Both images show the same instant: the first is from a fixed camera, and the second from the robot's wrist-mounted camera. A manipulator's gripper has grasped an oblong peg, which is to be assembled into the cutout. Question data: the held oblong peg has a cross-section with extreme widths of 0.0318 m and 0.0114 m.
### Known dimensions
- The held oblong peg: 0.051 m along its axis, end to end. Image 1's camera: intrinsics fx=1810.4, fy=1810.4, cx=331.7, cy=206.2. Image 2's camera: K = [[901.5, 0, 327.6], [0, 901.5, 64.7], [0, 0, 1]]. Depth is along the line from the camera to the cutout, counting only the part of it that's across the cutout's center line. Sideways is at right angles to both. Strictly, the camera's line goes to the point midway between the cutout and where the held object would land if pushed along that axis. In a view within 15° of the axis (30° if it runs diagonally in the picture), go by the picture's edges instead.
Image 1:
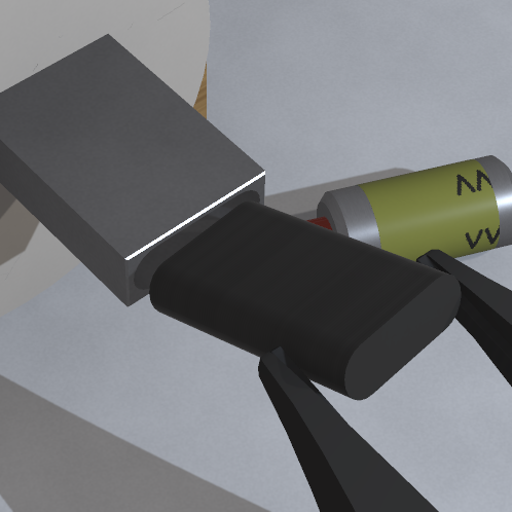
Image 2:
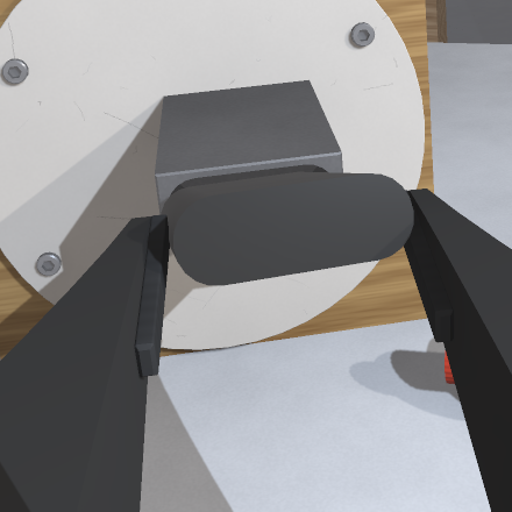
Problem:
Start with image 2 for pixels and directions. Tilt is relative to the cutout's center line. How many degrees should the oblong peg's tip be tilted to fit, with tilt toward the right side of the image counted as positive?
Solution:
7°
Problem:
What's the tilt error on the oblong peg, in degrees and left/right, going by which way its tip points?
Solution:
7° left
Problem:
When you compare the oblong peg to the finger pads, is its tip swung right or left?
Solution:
Left
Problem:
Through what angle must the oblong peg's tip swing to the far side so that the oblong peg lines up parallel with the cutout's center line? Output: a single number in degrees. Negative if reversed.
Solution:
-20
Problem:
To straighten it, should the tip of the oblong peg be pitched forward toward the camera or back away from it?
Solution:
The tip should be pitched forward toward the camera.
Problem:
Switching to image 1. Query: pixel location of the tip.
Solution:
(208, 256)
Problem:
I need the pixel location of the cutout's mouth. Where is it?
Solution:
(198, 239)
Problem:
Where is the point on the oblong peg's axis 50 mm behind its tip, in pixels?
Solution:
(400, 334)
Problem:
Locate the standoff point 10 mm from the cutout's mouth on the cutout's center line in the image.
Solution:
(231, 269)
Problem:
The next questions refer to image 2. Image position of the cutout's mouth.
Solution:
(253, 200)
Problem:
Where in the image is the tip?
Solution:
(247, 210)
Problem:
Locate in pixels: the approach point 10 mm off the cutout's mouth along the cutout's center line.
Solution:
(256, 222)
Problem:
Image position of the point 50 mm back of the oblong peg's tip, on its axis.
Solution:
(295, 227)
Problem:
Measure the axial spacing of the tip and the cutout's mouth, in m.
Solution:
0.005 m
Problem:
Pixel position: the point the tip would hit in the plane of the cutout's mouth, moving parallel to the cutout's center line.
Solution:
(246, 200)
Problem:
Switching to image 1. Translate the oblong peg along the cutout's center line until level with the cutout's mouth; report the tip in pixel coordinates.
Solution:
(193, 241)
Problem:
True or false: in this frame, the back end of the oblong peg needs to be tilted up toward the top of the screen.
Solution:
False
